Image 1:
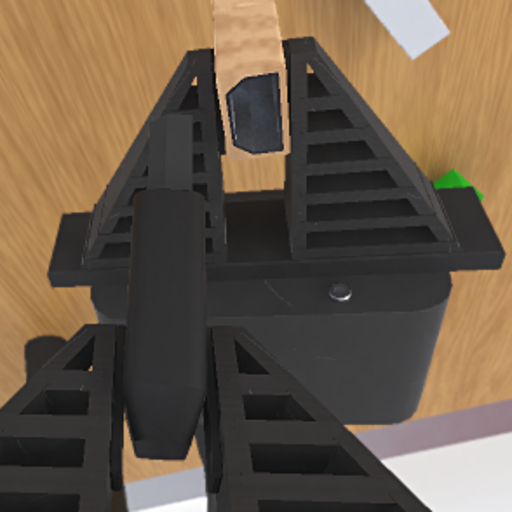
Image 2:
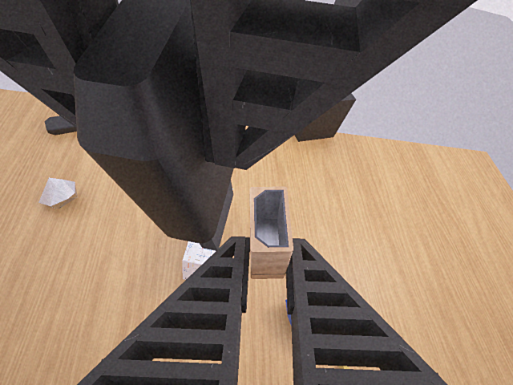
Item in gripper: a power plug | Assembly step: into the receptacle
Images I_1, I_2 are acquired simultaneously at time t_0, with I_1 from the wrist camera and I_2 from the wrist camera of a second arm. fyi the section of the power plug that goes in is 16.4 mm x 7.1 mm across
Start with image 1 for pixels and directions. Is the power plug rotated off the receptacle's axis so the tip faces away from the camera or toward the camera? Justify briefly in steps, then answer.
If it were straight, the power plug would be seen about 45° from end-on
It's seen about 53° from end-on
Its back end leans 53 - 45 = 8° away from the camera, so its tip points toward the camera
Answer: Toward
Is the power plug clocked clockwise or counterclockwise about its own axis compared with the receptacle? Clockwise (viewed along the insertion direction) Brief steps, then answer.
Across its tip, its midline runs from (149, 142) to (189, 143)
Matched to the receptacle, that would run from (150, 145) to (188, 140)
So it's rolled about 13° clockwise
Answer: Clockwise
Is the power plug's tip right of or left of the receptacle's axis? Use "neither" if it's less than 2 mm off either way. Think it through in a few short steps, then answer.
Tip at (169, 142), receptacle at (255, 117)
Gap along the axis ≈ 1.7 mm
Pushed straight in, it lands at (169, 136)
Its miss has a component of 86.3 px left
Scale that way ≈ 5.71 px/mm
Offset = 86.3 / 5.71 = 15.1 mm
Answer: Left
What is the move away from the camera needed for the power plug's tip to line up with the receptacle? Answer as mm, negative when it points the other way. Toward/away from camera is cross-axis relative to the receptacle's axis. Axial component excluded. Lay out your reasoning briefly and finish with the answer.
Image 1: tip at (169, 142), receptacle at (255, 117)
Image 2: tip at (213, 219), receptacle at (270, 216)
Let g be the gap along the axis, d the offset away from image 1's camera, and s the offset to the right in image 1
s ≈ -15.1 mm
In image 1 it looks 2.4 mm out along the axis: 0.68 g + 0.73 d + 0.07 s = 2.4
In image 2 it looks -2.6 mm out along the axis: 0.49 g - 0.87 d + 0.04 s = -2.6
Solving: g = 1.6 mm, d = 3.2 mm
Answer: -3.2
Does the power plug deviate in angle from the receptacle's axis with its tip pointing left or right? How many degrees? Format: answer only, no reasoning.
Right, 1 degree
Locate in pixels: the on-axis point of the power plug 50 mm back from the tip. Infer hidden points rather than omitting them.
(161, 431)
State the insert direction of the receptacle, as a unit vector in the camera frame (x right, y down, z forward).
[0.06, -0.79, 0.61]
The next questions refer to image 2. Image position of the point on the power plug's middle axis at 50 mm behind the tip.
(146, 53)
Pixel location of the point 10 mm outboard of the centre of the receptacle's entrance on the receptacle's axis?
(272, 197)
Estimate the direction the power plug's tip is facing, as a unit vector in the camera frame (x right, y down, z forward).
[0.01, 0.45, 0.89]
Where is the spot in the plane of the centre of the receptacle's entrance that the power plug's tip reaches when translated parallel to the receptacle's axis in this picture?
(214, 222)
